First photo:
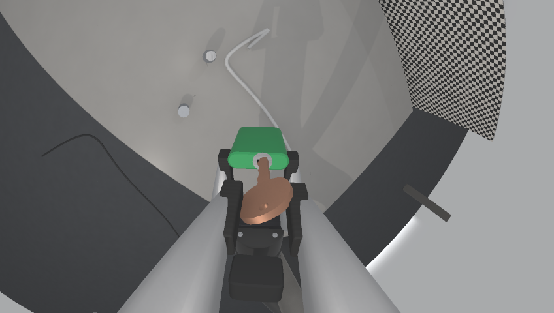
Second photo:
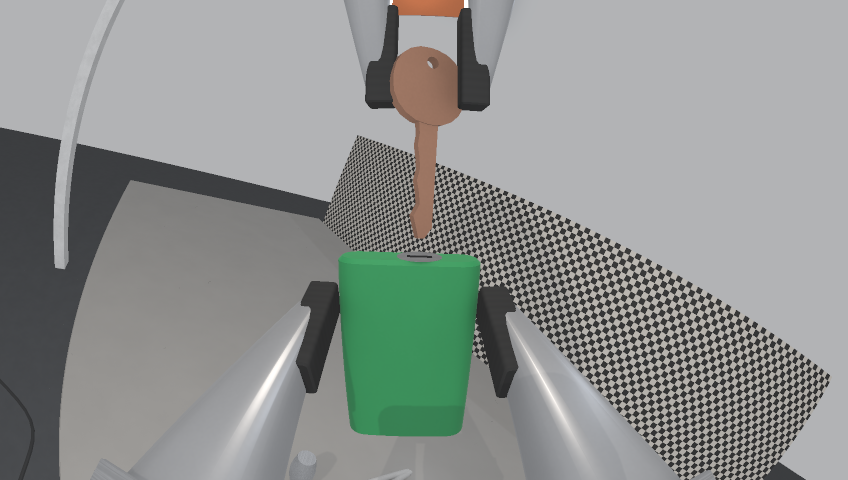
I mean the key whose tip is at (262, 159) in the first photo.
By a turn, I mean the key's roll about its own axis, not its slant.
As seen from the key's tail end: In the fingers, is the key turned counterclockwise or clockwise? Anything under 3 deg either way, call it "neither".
Counterclockwise

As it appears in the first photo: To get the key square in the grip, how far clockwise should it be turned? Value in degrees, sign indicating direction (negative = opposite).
+29

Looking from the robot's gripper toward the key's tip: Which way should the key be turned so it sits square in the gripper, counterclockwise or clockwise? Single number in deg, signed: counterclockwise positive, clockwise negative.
-29
